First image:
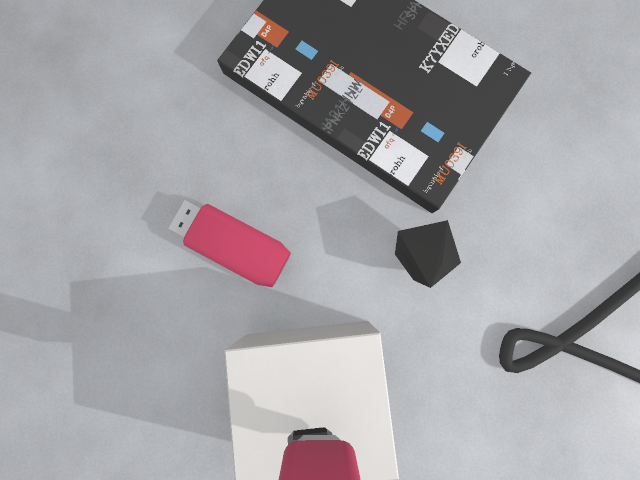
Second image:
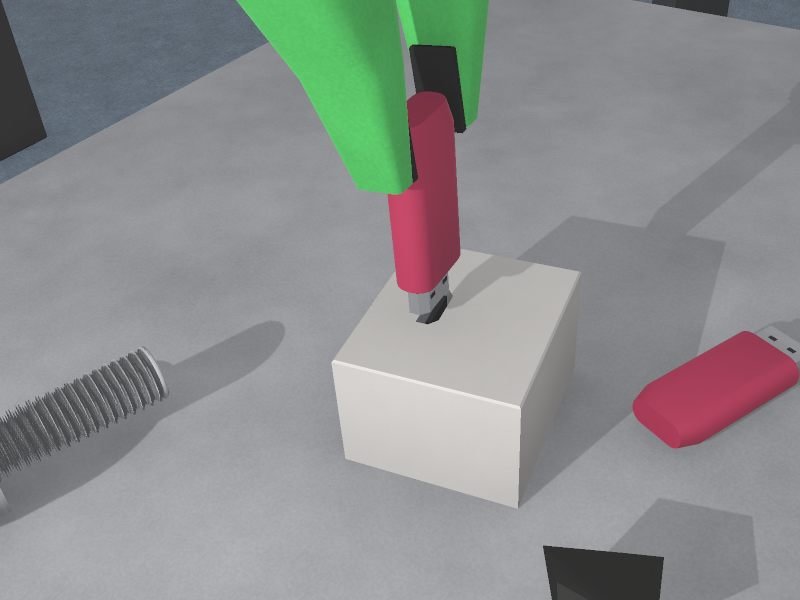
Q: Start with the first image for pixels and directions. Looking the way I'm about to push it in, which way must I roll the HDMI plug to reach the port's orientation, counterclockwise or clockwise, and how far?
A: Counterclockwise, 6°.
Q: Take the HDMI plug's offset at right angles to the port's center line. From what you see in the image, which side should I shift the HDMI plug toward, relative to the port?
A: The left
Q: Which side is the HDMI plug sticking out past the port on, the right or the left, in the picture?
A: right
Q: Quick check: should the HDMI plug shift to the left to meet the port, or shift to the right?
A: It should shift to the left.
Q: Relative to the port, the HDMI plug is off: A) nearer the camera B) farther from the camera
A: A
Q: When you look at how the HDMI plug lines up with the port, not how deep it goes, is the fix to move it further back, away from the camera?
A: Yes
